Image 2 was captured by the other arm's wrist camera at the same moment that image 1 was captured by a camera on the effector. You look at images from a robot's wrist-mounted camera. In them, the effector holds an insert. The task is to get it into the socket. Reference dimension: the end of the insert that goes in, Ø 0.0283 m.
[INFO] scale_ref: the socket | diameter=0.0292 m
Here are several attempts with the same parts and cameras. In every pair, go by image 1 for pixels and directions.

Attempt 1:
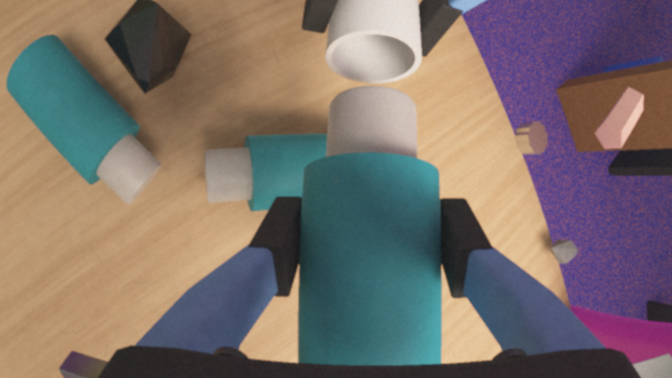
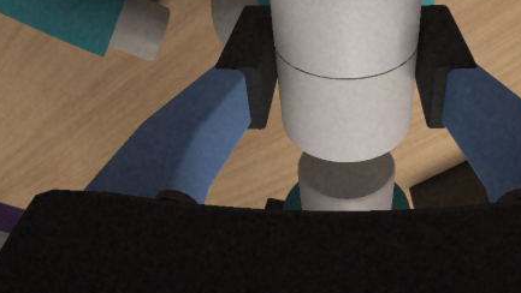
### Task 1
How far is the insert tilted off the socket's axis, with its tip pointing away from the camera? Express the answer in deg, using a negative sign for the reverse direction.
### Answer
0

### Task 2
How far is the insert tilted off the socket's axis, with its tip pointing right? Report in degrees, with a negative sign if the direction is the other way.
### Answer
0

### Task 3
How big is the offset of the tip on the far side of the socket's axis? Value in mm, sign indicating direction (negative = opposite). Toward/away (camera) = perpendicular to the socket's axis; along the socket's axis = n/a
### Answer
-0.1
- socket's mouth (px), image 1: [373, 59]

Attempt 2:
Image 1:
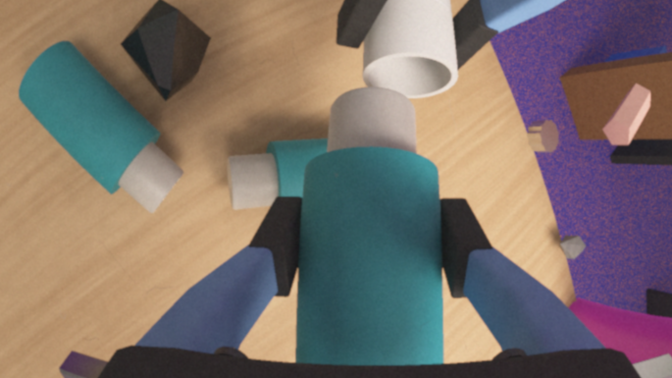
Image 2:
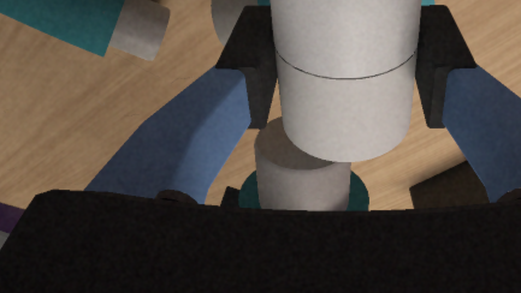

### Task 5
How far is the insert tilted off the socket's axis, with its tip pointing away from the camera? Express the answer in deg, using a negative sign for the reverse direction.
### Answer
+7

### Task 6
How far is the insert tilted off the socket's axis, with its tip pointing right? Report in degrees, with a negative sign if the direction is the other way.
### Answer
0

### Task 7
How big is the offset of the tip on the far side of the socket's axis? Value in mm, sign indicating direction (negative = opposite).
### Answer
-1.4
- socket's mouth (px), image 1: [410, 78]

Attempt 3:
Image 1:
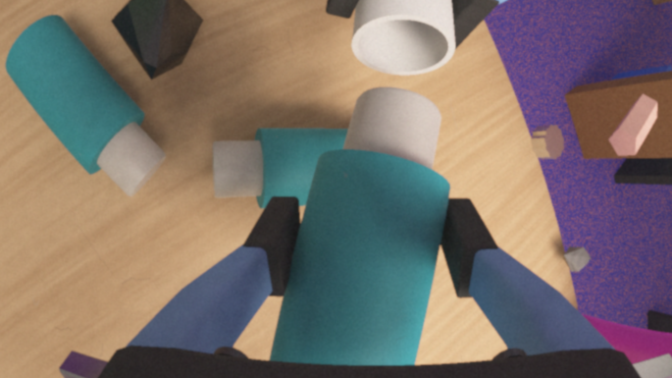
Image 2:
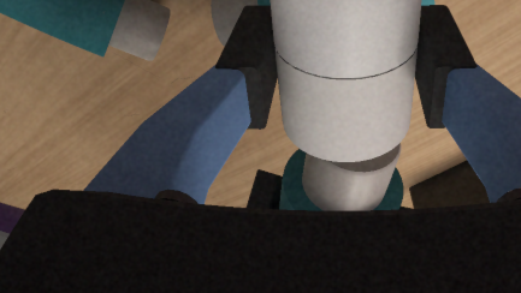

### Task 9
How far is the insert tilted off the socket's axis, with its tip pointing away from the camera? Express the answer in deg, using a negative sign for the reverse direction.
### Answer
+1

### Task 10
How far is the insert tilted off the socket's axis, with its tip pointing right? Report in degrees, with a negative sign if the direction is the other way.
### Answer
+10

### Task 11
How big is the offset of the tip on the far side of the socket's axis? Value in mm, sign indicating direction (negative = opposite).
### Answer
+10.0
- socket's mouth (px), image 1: [403, 48]

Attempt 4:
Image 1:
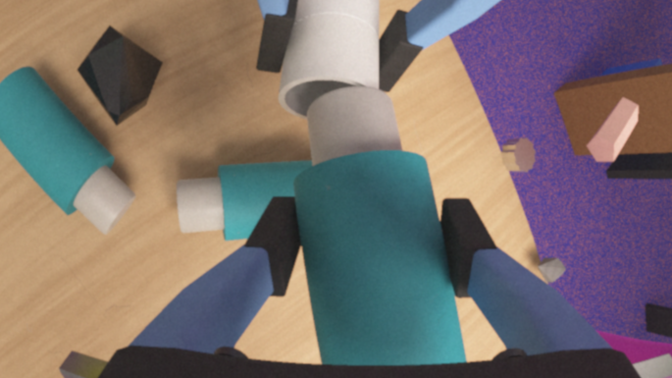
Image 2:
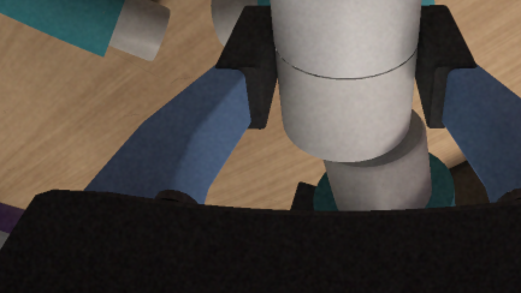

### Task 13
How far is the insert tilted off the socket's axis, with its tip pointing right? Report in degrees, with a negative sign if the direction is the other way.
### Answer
-10

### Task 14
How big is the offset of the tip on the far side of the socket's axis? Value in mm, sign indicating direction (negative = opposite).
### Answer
-1.6
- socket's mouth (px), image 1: [328, 102]
